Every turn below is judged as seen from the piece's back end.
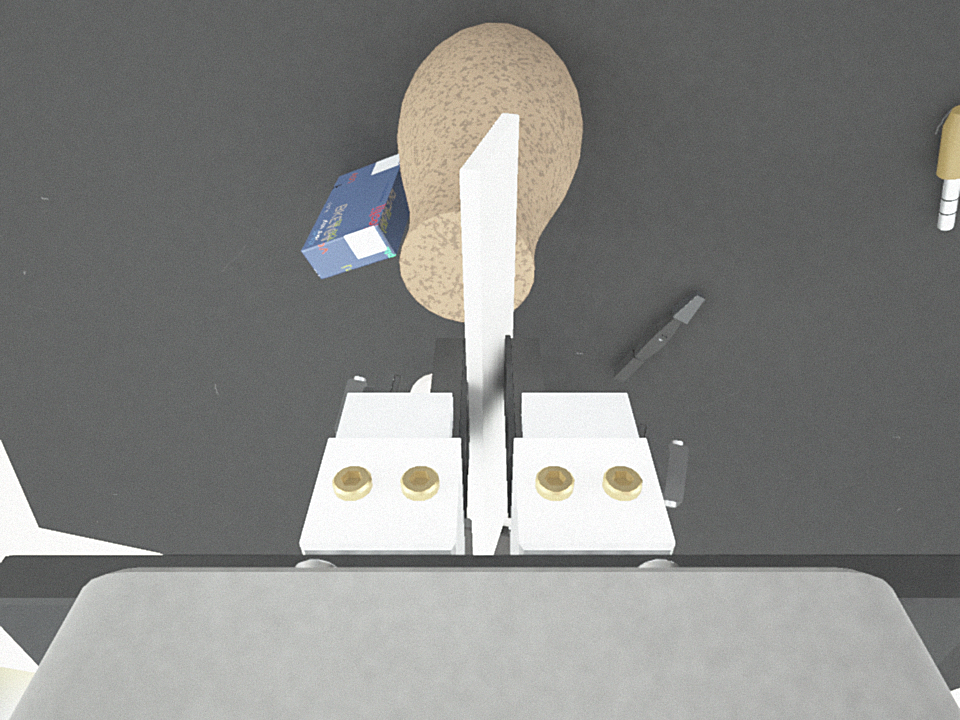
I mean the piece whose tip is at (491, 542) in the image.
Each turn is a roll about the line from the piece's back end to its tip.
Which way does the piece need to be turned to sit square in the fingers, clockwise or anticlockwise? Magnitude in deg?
anticlockwise, 16°
